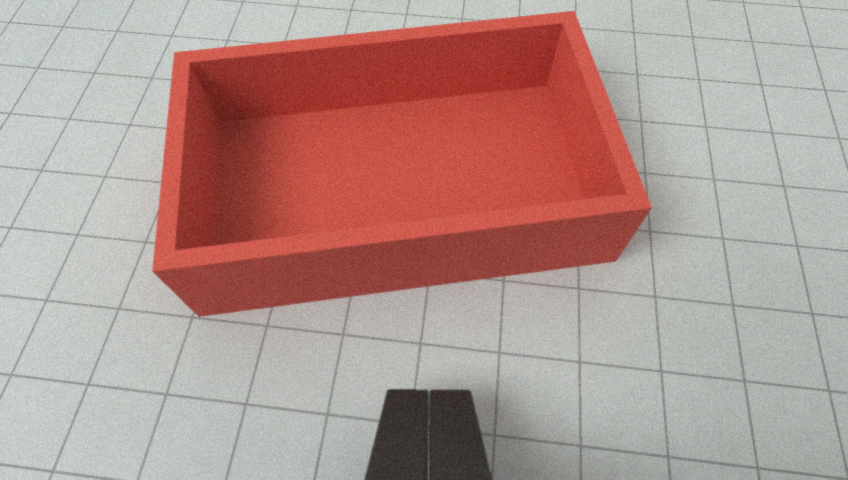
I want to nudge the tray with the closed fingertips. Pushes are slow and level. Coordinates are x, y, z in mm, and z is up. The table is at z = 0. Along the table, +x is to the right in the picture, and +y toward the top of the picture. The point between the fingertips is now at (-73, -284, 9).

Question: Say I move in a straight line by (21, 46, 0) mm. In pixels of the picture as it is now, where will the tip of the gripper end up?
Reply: (518, 216)

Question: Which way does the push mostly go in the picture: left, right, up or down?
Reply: up

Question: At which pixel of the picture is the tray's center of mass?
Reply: (395, 165)

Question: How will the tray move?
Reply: It slides, and turns counterclockwise by about 15° (seen from above).

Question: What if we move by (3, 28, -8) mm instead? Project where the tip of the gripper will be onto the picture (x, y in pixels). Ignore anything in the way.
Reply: (439, 300)

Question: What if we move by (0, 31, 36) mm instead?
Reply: (428, 183)

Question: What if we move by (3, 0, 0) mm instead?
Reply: (444, 416)
